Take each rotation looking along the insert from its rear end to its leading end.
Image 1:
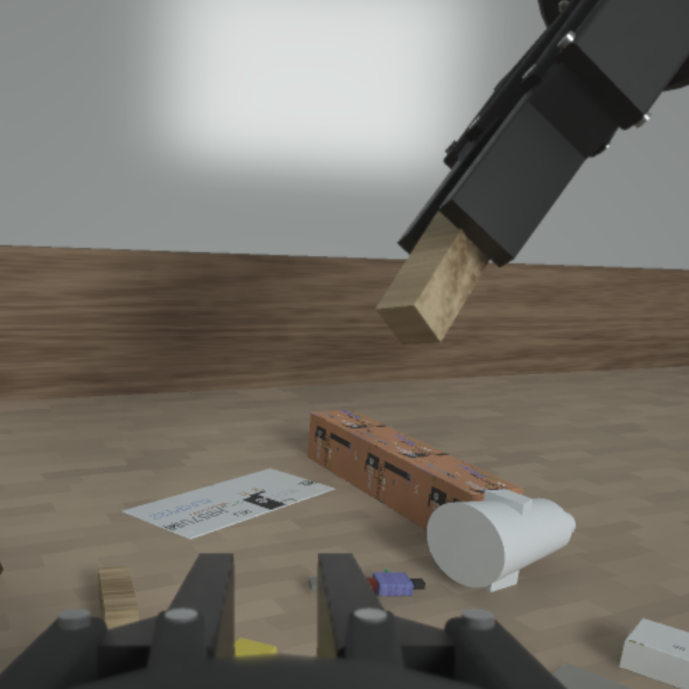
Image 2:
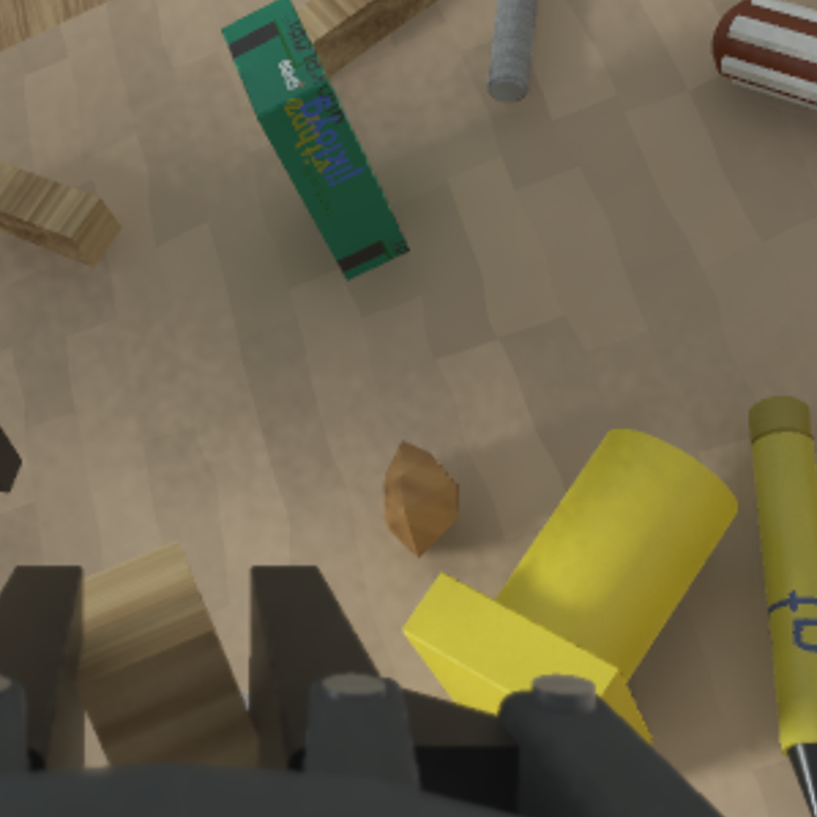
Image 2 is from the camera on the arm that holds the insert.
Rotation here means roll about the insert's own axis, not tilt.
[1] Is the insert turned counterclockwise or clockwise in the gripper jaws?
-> counterclockwise

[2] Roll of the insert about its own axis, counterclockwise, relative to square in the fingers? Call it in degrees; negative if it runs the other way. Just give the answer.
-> 22
